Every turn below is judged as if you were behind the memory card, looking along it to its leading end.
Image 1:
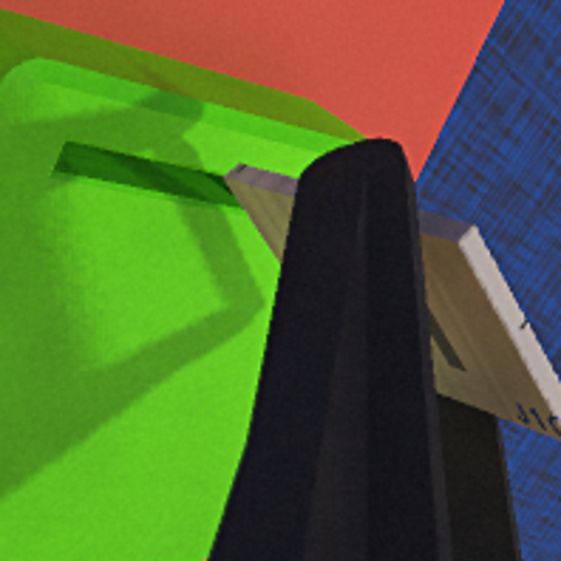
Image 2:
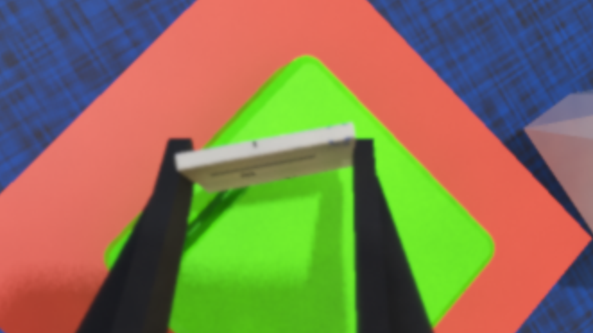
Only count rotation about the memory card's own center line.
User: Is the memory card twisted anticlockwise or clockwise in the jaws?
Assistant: Anticlockwise
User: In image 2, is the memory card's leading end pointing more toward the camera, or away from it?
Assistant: Away
